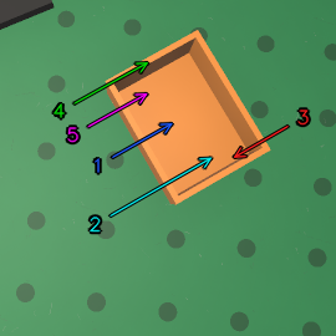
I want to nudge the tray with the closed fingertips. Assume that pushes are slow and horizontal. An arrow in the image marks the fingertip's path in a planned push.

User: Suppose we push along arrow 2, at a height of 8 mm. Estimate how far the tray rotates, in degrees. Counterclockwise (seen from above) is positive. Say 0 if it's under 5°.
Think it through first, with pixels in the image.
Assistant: The push goes from (110, 215) to (210, 158).
In the image, it goes mostly right.
The center of mass is at (183, 120).
The push's line passes below the center of mass.
Pushing right, below the center of mass, turns it counterclockwise.
Answer: 38
